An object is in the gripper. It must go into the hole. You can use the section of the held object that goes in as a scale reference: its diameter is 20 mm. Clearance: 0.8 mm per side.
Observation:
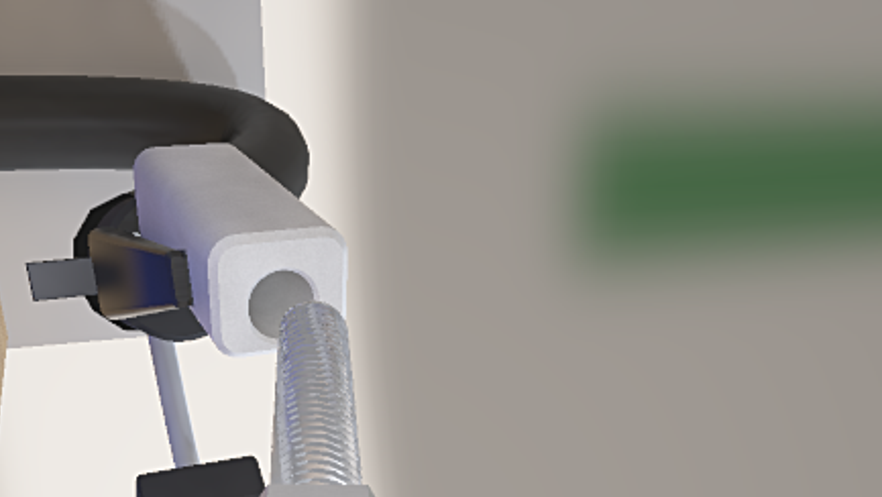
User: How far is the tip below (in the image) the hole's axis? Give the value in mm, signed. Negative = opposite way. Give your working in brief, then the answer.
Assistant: Tip at [313, 333], hole at [282, 306]
Gap along the axis ≈ 27.5 mm
Pushed straight in, it lands at [282, 298]
Its miss has a component of 8.0 px toward the top of the picture
Scale that way ≈ 3.19 px/mm
Offset = 8.0 / 3.19 = 2.5 mm
So: -2.5
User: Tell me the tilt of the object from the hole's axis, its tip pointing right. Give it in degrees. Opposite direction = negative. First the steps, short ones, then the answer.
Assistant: Tip at [313, 333]
50 mm back along its center line: [314, 417]
If it were straight, that would be at [384, 411]
The difference has a component of 66.1 px left
At about 3.92 px/mm, that's 66.1 / 3.92 = 16.9 mm
Its tail end leans asin(16.9 / 50) = 20° that way, so its tip points right
So: 20
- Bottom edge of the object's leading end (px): [314, 362]
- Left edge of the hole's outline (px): [249, 311]
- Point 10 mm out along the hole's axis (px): [293, 318]
